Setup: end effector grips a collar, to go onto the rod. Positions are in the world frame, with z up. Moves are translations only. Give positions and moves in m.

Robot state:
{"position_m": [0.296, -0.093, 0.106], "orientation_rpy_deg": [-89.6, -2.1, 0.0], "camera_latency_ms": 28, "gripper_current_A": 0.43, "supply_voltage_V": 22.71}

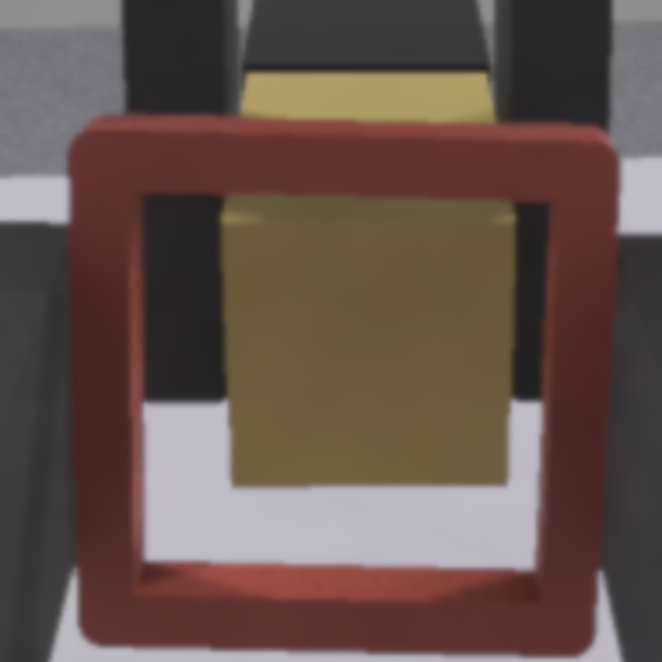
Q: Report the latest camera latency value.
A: 28 ms
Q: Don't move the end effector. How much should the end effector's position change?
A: [0.000, 0.000, 0.000]
